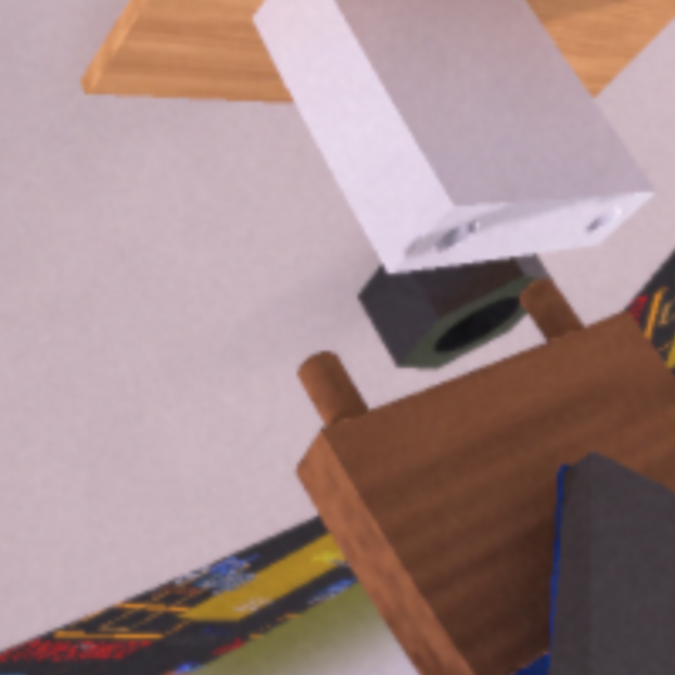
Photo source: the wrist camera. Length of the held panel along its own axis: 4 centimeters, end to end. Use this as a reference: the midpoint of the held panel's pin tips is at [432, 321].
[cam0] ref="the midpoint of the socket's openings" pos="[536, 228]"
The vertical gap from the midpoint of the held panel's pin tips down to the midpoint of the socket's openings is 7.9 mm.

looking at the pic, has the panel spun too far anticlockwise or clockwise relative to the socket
anticlockwise
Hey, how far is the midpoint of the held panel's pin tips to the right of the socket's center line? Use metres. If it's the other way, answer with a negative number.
-0.0175
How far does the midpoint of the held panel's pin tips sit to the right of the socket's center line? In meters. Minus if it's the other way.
-0.0175
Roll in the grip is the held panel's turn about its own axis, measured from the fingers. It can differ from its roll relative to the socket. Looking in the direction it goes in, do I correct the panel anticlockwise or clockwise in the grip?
clockwise
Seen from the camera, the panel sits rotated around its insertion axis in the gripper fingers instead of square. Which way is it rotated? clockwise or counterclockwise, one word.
counterclockwise
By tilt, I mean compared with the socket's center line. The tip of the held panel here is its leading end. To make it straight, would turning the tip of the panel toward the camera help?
Yes
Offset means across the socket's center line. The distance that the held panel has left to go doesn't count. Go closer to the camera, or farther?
Farther.
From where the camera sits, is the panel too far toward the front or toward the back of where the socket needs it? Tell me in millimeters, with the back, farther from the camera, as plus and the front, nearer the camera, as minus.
-14.8 mm
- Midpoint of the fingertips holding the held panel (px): [565, 514]
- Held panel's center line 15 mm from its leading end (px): [499, 426]
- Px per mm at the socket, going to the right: 7.4
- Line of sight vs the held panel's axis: 72°
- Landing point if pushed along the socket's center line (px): [400, 267]
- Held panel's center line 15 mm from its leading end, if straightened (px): [497, 429]
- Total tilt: 2°
